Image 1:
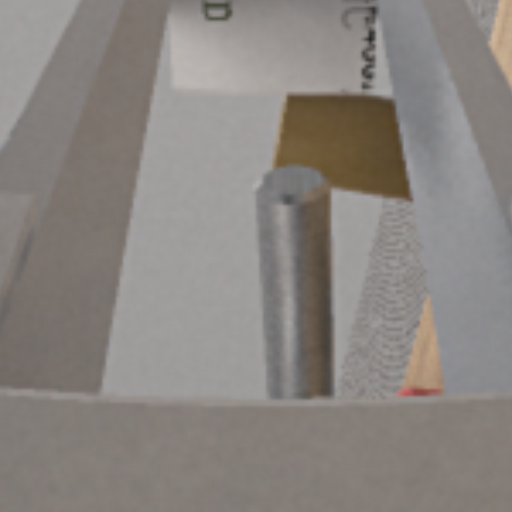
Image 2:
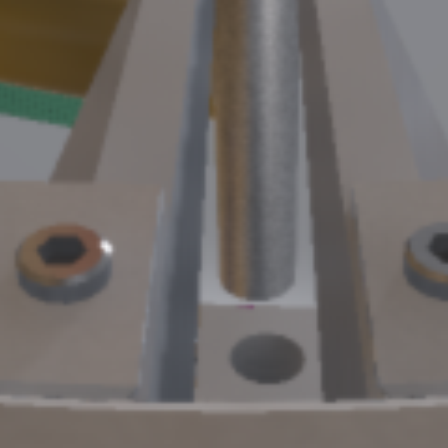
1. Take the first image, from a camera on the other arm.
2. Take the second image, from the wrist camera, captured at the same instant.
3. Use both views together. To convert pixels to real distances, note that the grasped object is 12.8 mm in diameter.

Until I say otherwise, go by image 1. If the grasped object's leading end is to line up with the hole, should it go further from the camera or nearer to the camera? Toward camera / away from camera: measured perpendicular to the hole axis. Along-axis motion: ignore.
further

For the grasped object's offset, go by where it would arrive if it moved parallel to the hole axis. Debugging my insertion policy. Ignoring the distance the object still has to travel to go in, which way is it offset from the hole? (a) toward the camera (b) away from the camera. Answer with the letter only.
a

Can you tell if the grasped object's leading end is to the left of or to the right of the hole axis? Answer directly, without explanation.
right

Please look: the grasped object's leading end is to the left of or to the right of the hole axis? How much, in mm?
2.6 mm right

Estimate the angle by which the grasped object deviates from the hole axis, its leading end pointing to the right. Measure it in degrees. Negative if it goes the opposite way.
-3

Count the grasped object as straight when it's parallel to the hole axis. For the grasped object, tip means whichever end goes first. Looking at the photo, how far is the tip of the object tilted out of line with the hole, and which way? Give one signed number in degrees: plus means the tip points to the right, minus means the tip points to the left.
-3°
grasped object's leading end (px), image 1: [292, 179]
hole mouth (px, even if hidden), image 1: [276, 66]
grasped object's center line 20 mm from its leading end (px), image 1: [296, 279]
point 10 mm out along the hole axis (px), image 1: [276, 122]
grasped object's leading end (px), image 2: [257, 281]
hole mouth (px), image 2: [267, 358]
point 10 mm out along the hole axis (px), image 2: [270, 317]
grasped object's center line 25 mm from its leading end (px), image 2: [256, 160]
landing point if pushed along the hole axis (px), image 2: [252, 365]
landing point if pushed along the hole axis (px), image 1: [293, 71]
